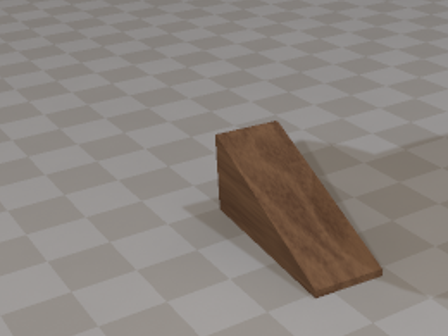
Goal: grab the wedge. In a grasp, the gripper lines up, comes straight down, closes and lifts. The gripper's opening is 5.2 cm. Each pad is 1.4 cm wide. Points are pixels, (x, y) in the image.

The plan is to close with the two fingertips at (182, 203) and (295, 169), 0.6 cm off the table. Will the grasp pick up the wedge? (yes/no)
yes
